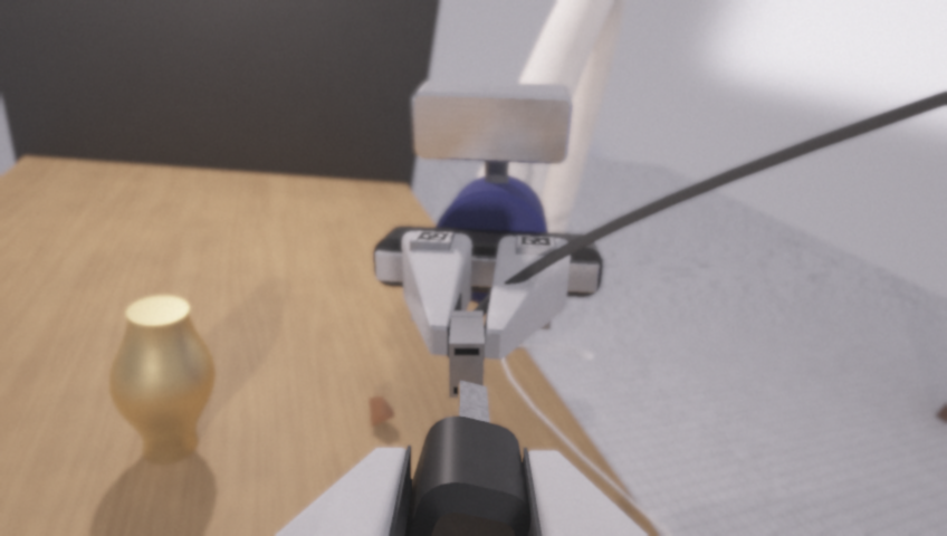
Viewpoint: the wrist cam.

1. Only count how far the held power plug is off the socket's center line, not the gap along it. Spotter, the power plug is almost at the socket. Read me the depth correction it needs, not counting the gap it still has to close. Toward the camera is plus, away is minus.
-6 mm
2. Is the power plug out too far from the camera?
No
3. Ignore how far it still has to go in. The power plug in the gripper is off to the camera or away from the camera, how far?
To the camera, 6 mm.
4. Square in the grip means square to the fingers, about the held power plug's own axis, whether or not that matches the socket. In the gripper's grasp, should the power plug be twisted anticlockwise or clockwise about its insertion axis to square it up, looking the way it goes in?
Anticlockwise
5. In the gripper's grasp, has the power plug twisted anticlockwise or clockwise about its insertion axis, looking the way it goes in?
Clockwise
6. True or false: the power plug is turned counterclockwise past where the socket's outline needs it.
False
